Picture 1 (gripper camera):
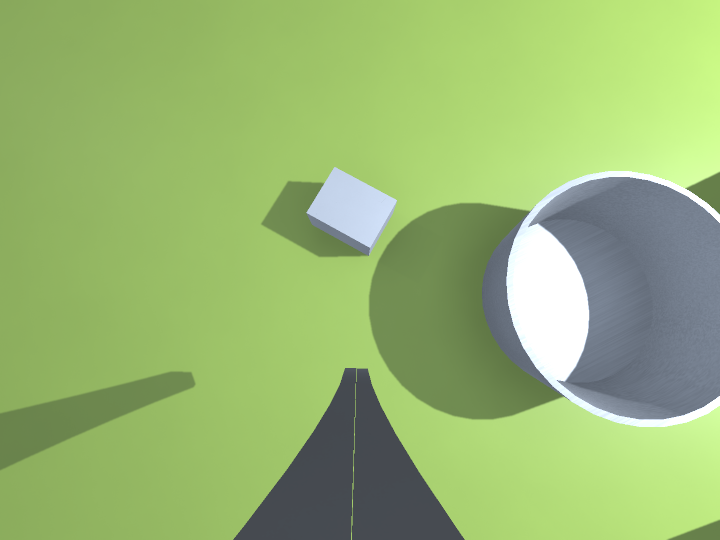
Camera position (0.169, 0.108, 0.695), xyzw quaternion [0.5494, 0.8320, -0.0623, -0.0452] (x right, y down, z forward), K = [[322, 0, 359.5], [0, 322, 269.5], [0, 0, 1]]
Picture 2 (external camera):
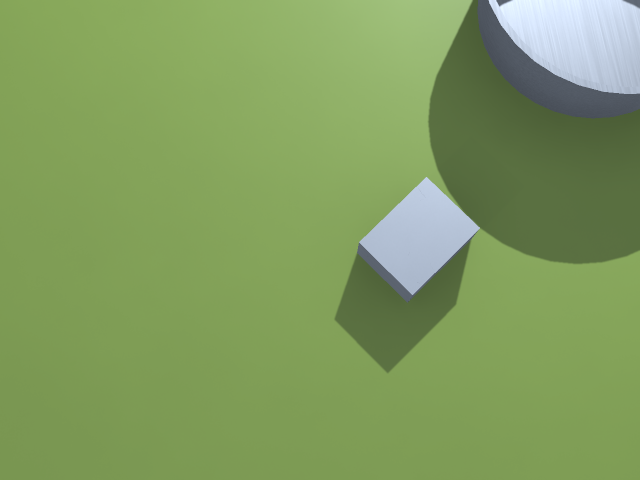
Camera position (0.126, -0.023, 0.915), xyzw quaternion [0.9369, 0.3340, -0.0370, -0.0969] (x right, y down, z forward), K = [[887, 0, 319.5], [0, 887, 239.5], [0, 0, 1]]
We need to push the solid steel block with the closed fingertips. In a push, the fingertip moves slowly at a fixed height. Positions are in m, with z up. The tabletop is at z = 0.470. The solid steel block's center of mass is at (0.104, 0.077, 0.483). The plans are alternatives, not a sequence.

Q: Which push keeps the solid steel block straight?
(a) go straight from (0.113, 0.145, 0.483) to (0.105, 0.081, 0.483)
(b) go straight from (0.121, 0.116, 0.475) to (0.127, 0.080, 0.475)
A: (a)

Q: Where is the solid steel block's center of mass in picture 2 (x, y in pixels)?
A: (416, 240)
